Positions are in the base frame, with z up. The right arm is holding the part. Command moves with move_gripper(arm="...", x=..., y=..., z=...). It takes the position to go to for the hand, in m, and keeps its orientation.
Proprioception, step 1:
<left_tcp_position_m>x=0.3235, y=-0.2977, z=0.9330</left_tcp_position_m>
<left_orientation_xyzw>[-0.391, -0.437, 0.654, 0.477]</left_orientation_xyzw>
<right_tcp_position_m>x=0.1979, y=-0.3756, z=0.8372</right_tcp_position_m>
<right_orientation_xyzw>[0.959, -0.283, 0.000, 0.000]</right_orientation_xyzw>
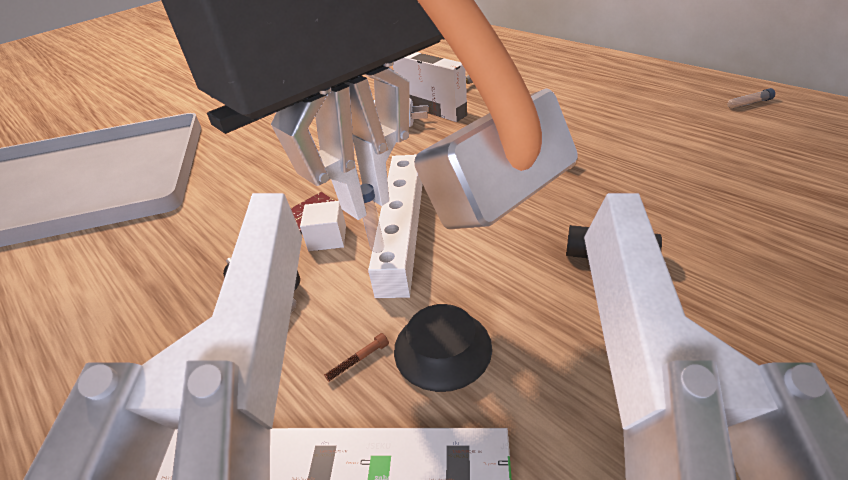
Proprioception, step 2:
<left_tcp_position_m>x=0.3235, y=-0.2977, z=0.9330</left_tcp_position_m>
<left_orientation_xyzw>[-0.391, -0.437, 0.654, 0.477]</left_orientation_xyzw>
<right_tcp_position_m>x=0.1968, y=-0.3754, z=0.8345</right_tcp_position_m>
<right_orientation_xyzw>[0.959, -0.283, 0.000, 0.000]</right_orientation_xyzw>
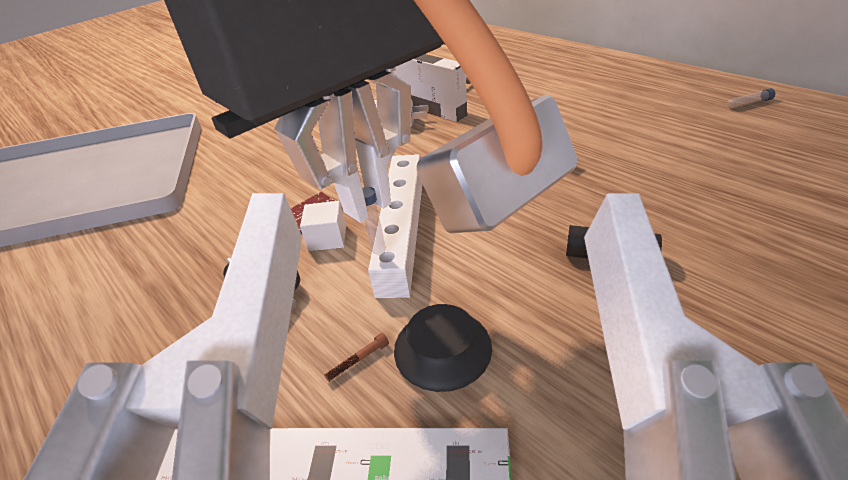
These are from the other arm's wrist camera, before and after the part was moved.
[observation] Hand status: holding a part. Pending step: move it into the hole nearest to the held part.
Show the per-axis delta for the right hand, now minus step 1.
x=-0.0011, y=0.0002, z=-0.0027
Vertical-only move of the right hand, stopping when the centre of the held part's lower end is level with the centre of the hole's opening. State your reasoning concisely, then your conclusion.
Now at x=0.1968, y=-0.3754, z=0.8345
Move by x=0.0000, y=0.0000, z=-0.0043
x: 0.1968 + 0.0000 = 0.1968
y: -0.3754 + 0.0000 = -0.3754
z: 0.8345 - 0.0043 = 0.8302
Final answer: move_gripper(arm="right", x=0.1968, y=-0.3754, z=0.8302)
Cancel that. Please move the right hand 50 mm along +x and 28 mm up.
move_gripper(arm="right", x=0.2468, y=-0.3754, z=0.8625)
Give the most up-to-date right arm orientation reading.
[0.959, -0.283, 0.000, 0.000]
